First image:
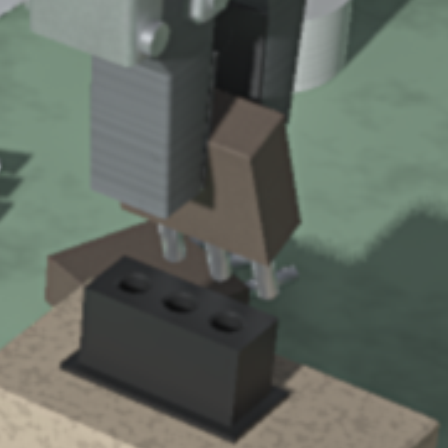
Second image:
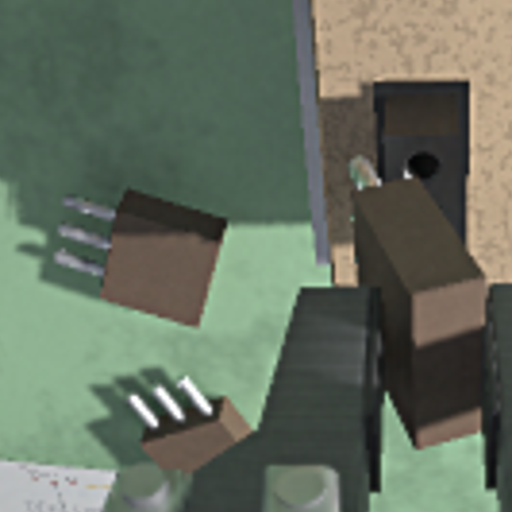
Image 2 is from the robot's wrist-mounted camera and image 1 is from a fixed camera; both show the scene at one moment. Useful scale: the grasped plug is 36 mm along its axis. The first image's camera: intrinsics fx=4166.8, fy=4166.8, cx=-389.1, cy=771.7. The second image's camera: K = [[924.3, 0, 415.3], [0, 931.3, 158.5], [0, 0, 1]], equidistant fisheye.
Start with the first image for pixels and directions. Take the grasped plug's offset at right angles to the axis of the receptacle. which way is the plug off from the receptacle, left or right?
right
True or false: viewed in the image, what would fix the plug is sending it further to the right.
False
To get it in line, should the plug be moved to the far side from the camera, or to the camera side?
To the camera side, 7 mm.
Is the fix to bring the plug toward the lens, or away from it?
Toward the lens, 7 mm.
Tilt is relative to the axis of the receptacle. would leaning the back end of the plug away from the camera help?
yes
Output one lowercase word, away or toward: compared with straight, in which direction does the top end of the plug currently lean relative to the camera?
toward
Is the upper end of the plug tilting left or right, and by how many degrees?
Left, 10 degrees
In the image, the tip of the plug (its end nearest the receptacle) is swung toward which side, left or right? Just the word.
right
